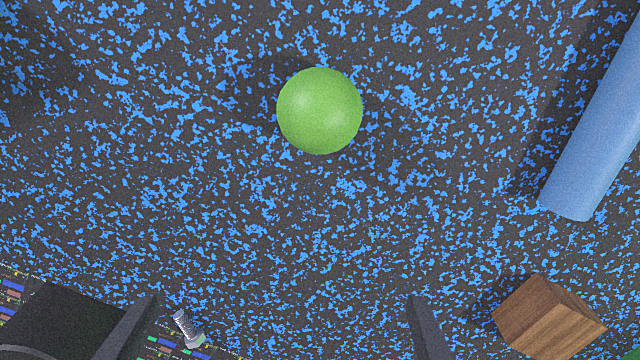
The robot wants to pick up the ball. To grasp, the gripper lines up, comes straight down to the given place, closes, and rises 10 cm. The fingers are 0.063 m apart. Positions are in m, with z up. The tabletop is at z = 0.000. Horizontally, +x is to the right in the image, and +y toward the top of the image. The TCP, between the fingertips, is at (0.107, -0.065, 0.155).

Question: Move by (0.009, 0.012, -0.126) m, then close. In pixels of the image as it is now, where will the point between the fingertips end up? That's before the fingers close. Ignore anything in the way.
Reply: (319, 114)

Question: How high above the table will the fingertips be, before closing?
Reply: 0.029 m

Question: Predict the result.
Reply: It's held firmly, and lifts cleanly.

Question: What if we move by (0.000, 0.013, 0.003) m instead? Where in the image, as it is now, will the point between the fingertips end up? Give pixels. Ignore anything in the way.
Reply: (278, 269)

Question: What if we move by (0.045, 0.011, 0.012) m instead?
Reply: (489, 308)
